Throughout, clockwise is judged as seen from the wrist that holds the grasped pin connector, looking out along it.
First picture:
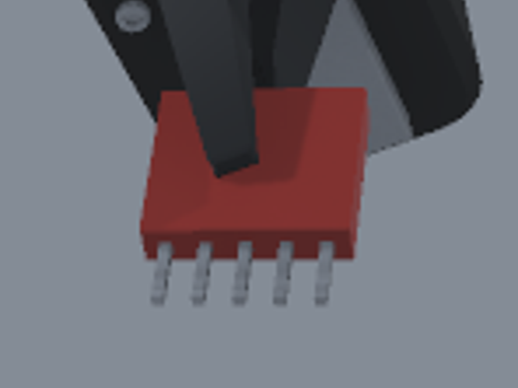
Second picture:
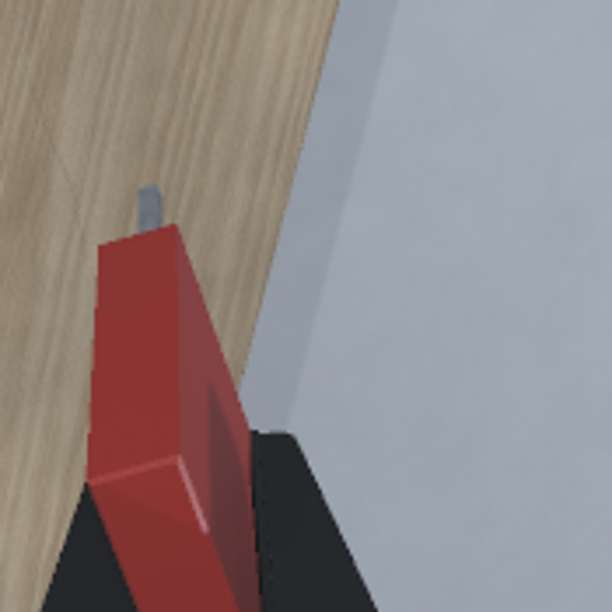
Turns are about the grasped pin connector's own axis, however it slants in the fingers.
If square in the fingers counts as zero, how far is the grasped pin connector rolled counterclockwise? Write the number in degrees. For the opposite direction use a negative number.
14
